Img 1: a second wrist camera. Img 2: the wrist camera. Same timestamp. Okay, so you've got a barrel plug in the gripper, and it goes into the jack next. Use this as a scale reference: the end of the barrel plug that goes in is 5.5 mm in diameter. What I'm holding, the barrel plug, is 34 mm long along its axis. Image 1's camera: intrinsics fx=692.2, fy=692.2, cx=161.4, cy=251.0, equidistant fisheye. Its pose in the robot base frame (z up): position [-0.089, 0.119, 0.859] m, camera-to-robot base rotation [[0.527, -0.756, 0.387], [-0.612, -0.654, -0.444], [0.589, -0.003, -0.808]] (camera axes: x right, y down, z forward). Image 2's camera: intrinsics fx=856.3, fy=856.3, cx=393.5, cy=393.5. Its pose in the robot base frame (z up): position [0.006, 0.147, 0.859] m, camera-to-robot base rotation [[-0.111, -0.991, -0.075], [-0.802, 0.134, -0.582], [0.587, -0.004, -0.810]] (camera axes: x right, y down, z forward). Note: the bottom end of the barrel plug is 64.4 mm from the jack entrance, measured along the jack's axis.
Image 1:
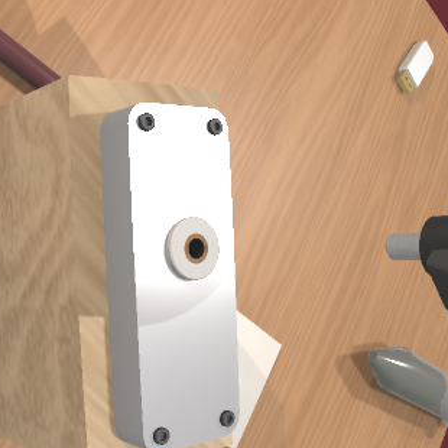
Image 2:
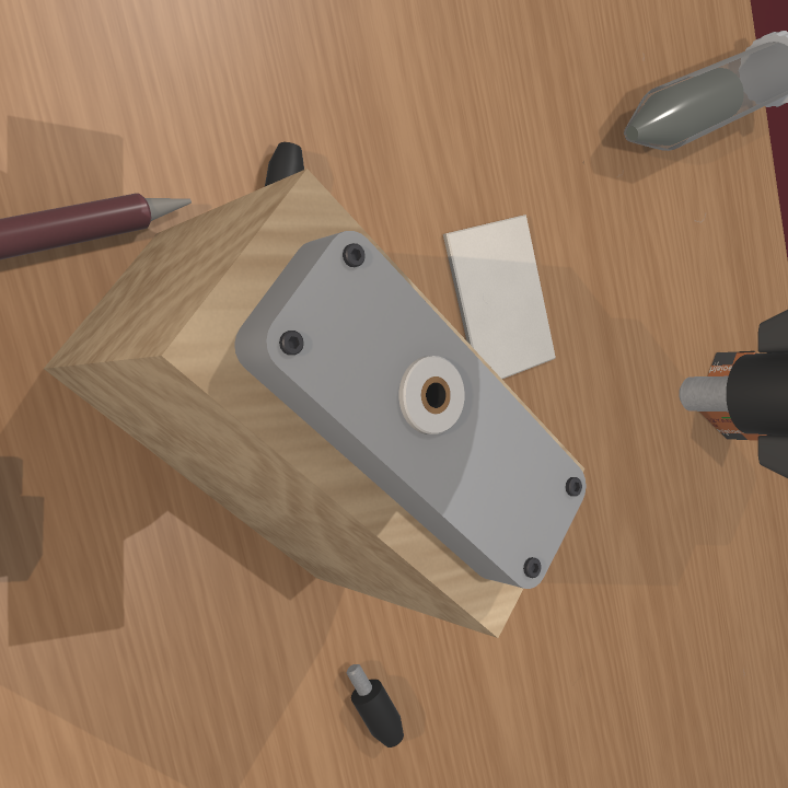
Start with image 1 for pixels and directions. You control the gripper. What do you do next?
It's lined up and straight, so push it straight in.
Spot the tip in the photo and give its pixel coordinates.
(390, 246)
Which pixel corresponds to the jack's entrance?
(196, 248)
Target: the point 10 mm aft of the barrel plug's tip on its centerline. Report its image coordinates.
(430, 246)
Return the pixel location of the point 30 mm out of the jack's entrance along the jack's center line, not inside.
(274, 247)
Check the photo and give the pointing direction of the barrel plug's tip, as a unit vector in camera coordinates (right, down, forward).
[-0.59, 0.00, 0.81]
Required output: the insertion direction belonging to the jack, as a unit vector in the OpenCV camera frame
[-0.59, 0.00, 0.81]
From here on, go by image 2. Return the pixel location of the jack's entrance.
(435, 395)
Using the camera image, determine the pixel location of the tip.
(686, 393)
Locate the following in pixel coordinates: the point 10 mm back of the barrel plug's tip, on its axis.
(743, 393)
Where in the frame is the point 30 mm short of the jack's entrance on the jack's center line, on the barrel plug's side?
(532, 394)
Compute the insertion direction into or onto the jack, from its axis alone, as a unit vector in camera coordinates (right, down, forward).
[-0.59, 0.00, 0.81]
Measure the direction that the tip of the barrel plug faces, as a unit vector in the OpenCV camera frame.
[-0.59, 0.00, 0.81]
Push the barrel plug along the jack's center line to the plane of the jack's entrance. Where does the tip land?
(435, 395)
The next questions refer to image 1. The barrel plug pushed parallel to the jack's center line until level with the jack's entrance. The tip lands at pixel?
(196, 248)
